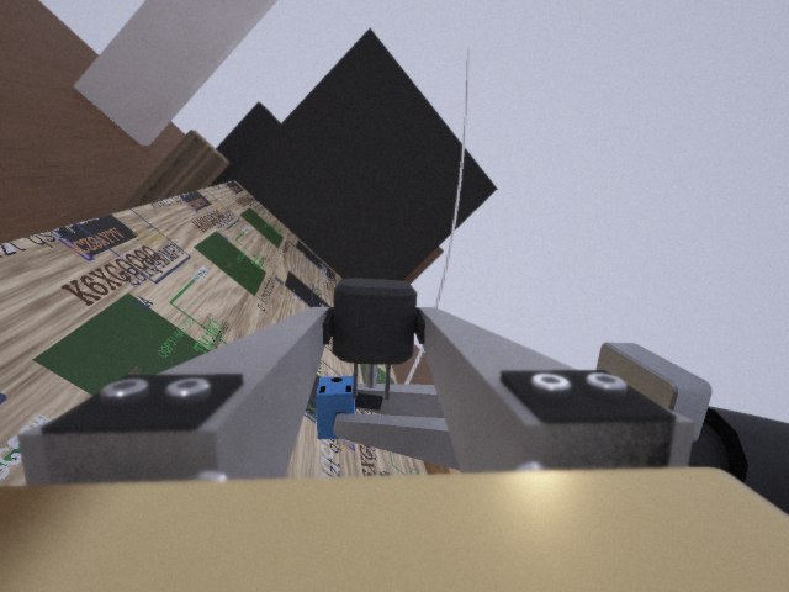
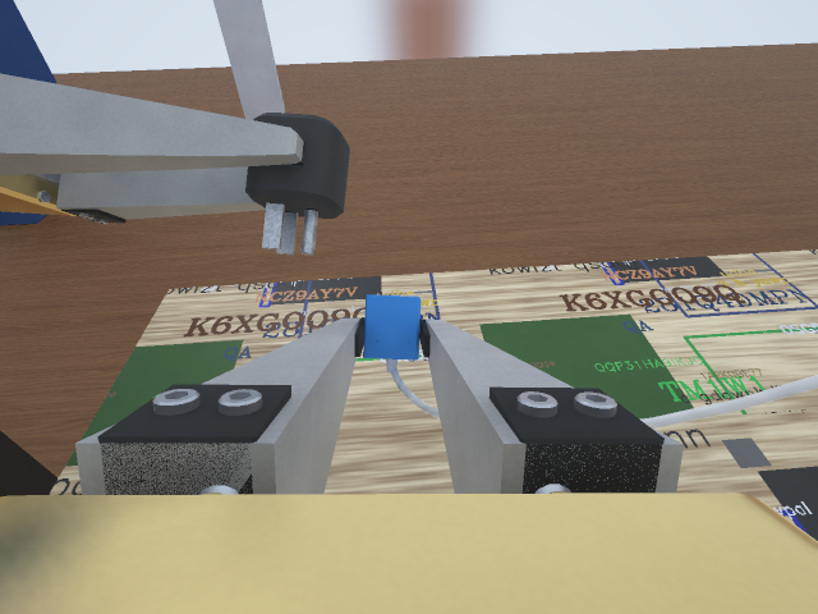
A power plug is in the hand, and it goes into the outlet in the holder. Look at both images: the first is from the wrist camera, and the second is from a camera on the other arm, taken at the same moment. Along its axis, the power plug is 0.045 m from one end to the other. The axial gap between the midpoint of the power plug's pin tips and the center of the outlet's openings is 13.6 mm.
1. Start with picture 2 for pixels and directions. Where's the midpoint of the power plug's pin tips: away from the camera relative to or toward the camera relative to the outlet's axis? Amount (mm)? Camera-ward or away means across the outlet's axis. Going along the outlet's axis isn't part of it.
toward, 8.1 mm

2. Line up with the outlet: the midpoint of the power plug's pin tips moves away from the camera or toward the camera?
away

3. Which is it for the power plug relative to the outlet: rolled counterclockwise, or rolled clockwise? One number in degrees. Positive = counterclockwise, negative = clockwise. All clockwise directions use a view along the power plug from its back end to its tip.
-2

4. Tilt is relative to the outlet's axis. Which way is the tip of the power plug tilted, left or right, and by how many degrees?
Left, 3 degrees

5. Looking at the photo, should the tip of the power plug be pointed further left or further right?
It should be pointed further right.

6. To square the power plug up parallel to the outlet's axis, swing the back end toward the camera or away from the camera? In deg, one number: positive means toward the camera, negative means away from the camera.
-3

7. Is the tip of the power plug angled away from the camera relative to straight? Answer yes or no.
yes
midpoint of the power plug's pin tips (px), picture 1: (370,392)
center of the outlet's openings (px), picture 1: (336,384)
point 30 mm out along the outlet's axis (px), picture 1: (335,327)
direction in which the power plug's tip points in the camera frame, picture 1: [-0.06, 0.99, 0.16]
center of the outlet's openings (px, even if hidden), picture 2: (394,297)
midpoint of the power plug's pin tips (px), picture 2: (292,253)
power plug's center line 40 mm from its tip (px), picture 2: (303,145)
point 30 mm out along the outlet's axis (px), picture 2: (397,223)
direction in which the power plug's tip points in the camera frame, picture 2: [-0.10, 0.99, 0.00]
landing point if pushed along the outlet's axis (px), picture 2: (289,290)
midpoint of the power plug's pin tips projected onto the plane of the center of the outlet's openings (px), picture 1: (370,421)

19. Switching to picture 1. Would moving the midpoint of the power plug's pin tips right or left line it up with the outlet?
left
